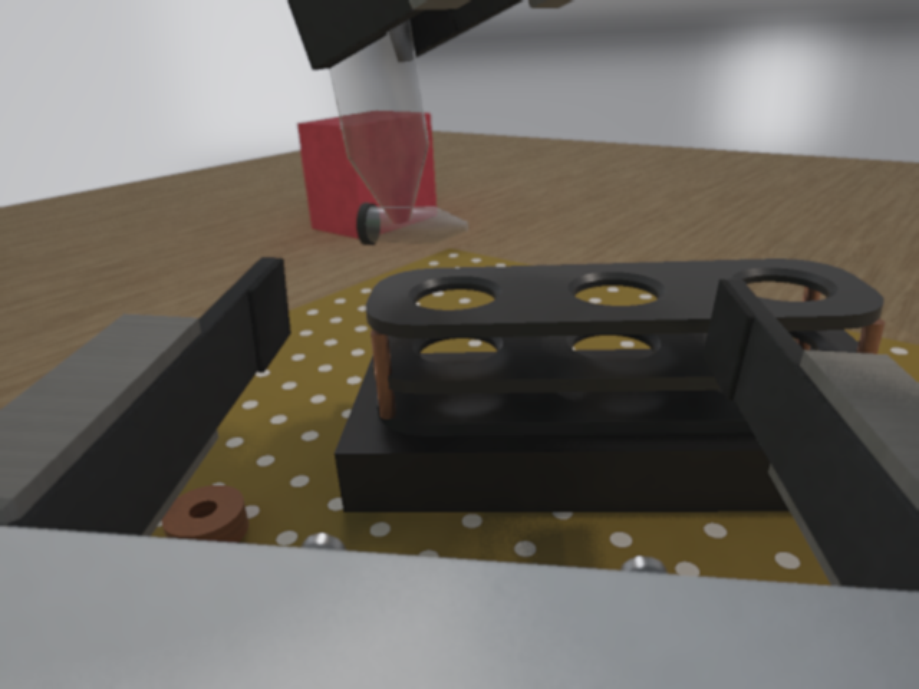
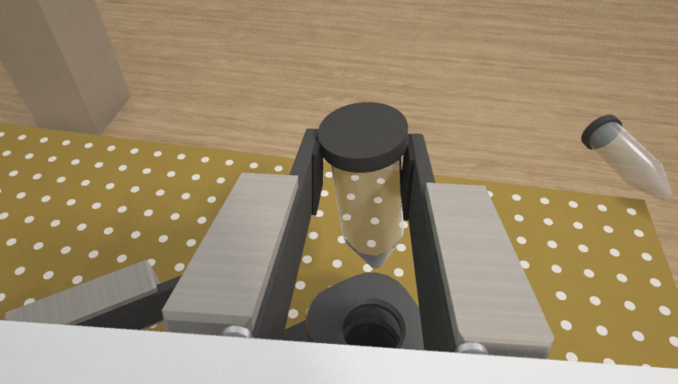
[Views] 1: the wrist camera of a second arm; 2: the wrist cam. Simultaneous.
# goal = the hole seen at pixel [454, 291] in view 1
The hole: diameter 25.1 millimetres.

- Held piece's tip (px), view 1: (401, 220)
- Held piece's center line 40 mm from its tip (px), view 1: (376, 83)
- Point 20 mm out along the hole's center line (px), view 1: (451, 227)
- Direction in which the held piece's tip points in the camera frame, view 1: [0.13, 0.85, 0.50]
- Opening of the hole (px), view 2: (372, 327)
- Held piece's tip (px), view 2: (376, 262)
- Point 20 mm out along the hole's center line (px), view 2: (374, 303)
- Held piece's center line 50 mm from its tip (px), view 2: (367, 177)
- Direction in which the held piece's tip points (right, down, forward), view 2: [0.12, 0.71, 0.70]
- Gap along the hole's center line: 20 mm
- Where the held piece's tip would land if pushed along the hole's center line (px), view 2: (373, 288)
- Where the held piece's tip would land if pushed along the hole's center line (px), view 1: (406, 281)

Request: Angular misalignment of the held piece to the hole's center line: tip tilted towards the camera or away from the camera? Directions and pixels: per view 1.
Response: Away

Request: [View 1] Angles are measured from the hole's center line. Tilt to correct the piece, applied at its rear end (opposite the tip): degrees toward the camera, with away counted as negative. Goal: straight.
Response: -5°

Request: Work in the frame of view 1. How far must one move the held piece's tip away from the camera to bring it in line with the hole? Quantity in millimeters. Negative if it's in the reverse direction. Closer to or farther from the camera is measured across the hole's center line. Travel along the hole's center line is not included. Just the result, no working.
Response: -12

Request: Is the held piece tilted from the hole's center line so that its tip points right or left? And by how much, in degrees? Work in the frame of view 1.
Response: Right, 5°

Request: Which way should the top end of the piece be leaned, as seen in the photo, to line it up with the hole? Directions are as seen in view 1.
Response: Right

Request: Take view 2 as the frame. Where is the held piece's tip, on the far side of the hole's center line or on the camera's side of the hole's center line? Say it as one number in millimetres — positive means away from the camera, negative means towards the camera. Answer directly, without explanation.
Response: 19

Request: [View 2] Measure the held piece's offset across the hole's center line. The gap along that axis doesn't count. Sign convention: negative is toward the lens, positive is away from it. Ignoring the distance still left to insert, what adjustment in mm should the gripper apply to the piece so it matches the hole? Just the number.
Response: -19

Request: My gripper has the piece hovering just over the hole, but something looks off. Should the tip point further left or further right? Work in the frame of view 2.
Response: Further left.

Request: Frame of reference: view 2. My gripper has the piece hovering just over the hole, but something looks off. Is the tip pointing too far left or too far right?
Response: Too far right.
